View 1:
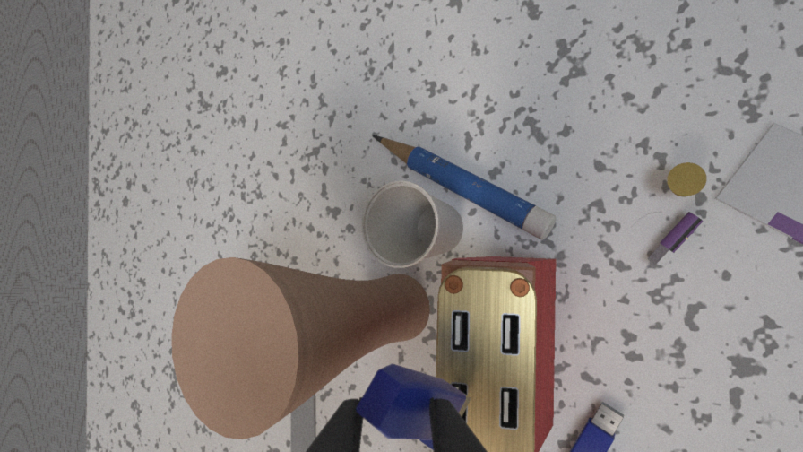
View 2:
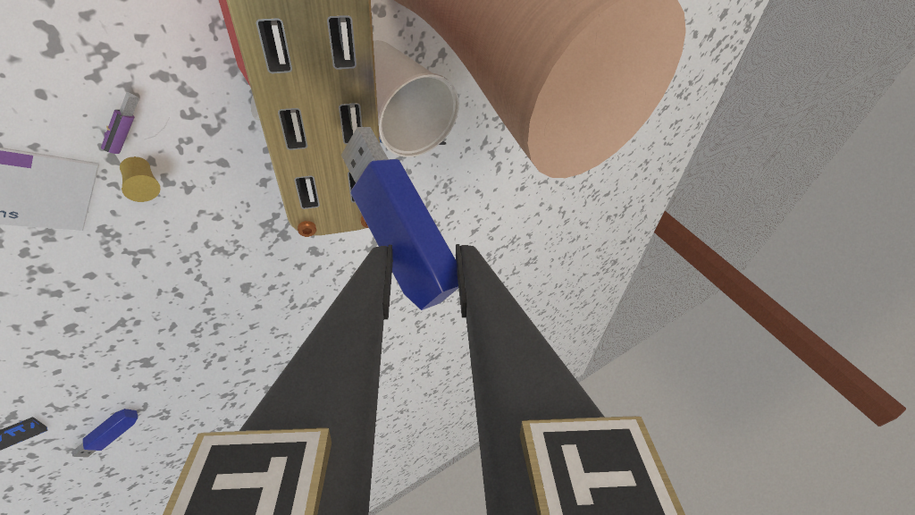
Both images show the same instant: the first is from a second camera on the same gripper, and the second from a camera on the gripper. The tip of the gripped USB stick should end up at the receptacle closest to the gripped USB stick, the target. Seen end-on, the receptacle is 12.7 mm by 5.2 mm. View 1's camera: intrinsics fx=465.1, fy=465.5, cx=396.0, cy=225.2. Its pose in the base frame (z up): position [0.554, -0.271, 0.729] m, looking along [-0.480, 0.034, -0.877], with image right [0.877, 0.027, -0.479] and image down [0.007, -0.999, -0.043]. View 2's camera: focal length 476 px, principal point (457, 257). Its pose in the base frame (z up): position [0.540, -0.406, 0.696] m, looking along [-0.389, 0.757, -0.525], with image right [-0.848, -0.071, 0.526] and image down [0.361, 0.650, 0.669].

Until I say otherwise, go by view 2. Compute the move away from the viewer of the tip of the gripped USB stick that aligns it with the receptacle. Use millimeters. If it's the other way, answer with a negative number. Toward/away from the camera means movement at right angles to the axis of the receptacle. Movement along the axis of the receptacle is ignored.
0.0

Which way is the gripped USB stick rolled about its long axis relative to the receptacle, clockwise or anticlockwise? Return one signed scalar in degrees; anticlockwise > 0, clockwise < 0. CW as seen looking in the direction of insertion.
-25

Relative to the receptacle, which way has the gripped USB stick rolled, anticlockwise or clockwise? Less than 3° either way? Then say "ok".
clockwise

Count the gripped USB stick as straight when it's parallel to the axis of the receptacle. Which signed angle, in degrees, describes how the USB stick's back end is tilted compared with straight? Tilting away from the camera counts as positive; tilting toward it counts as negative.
+22°

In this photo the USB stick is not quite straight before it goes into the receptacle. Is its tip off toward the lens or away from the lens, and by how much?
Toward the lens, 22°

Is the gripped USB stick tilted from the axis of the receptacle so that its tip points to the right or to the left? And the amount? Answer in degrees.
14° left

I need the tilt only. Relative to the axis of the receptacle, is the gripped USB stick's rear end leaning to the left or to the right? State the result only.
right

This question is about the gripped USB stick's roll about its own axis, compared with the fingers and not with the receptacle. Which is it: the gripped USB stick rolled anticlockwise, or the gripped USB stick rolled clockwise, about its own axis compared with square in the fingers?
clockwise
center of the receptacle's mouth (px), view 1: (458, 403)
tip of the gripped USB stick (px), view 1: (456, 411)
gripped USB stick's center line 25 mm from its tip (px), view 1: (424, 405)
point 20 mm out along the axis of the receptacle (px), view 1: (453, 426)
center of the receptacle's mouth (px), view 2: (351, 124)
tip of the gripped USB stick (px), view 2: (355, 140)
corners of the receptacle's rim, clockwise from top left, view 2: (339, 105), (358, 104), (362, 141), (344, 143)
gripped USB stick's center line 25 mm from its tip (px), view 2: (395, 214)
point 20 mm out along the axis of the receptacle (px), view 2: (360, 167)
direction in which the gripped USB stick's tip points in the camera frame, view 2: [-0.48, -0.85, 0.23]
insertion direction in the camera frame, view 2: [-0.26, -0.74, 0.61]
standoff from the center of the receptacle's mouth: 8.1 mm
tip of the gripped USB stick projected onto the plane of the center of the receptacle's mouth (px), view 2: (351, 124)
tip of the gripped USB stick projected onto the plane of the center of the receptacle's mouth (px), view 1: (458, 403)

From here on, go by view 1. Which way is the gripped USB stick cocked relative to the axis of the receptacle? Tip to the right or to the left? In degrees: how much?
20° right

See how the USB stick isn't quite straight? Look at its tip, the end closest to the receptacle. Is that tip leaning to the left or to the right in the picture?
Right

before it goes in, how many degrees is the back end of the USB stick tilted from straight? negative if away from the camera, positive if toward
+17°

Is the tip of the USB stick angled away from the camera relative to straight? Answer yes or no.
yes
